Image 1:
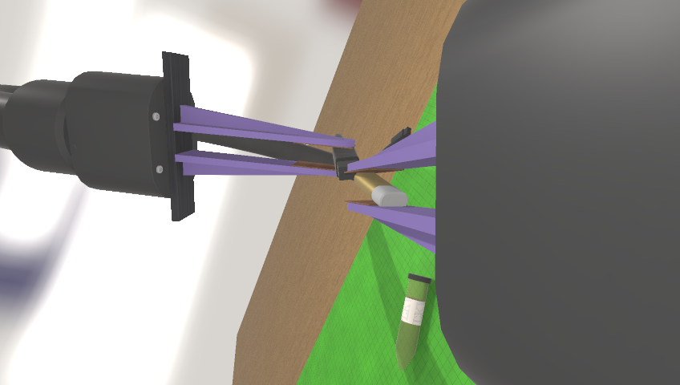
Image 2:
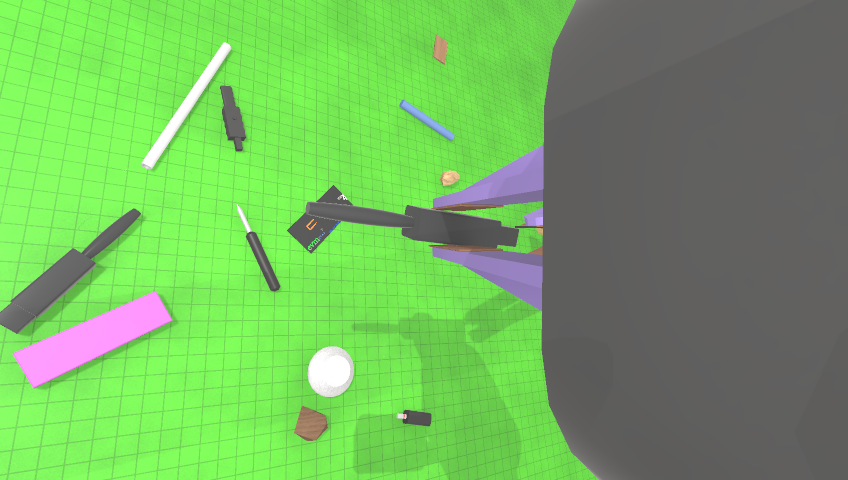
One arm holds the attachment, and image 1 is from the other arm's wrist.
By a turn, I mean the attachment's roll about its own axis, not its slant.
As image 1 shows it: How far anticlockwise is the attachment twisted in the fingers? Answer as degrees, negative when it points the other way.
+9
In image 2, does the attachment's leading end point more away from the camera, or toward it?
away
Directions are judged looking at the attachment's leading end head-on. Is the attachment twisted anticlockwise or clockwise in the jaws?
anticlockwise
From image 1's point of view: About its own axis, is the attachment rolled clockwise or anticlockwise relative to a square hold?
anticlockwise
